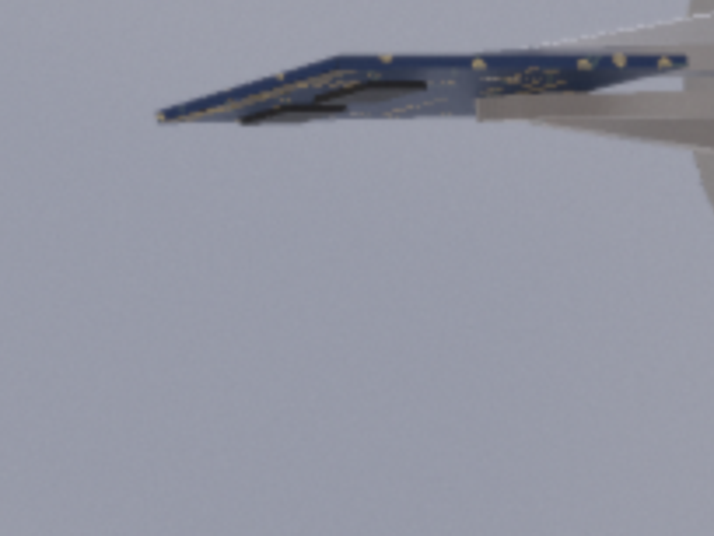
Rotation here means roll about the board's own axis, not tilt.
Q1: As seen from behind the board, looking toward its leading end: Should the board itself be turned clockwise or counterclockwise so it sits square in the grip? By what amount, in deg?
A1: 6.5 degrees counterclockwise
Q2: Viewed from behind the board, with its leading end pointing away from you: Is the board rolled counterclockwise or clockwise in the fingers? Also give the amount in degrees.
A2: 6.5 degrees clockwise
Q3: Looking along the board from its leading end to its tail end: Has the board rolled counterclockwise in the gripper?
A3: Yes
